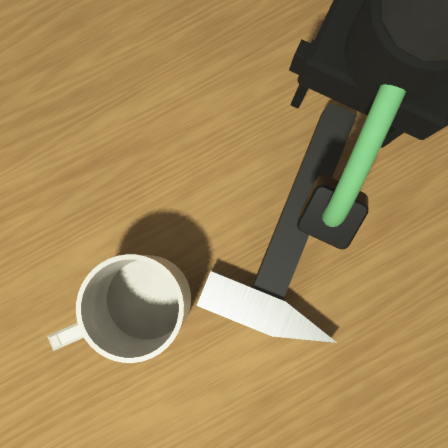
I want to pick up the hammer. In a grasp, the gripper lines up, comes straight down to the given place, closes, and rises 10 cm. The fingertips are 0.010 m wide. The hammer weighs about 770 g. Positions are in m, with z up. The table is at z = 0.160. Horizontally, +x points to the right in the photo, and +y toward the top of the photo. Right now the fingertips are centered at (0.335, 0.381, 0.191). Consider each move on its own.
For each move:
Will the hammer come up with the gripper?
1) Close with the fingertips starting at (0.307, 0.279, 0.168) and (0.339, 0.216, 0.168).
No
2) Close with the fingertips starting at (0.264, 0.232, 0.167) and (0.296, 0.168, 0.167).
No
